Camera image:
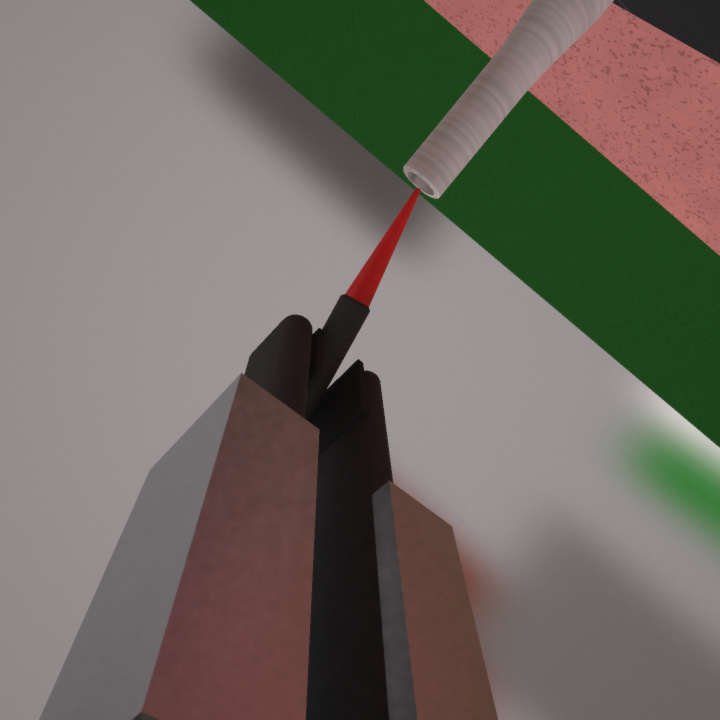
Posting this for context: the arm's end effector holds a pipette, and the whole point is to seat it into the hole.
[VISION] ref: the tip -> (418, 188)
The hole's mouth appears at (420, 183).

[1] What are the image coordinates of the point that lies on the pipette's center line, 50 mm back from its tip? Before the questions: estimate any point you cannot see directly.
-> (332, 344)
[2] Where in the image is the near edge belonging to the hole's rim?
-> (423, 179)
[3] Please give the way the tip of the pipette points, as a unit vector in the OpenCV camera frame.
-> [0.49, -0.87, -0.10]
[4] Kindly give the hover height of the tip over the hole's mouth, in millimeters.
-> 1.2 mm
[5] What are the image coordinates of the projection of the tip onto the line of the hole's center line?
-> (417, 186)
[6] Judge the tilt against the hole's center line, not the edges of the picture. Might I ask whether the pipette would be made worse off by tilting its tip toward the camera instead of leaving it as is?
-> Yes
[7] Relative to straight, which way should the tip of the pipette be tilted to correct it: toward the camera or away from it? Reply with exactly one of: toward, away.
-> away
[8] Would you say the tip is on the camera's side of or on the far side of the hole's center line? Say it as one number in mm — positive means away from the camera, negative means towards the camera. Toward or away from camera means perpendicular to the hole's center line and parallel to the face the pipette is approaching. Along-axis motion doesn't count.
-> +0.9
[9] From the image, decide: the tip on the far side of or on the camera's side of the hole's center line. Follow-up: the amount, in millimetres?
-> far side, 0.9 mm
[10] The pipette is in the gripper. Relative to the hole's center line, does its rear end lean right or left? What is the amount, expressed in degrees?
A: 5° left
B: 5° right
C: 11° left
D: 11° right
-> D
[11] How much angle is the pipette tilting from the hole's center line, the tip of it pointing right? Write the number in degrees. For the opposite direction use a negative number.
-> -11
